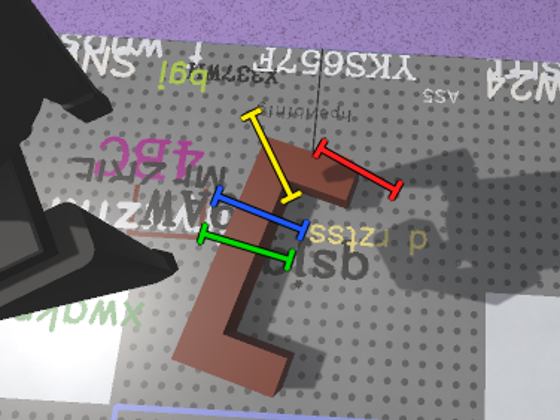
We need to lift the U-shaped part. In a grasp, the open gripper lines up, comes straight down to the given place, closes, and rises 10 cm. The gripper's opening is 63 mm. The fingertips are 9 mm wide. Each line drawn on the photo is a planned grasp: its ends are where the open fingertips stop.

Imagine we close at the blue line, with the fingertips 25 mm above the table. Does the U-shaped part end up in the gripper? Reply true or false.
true
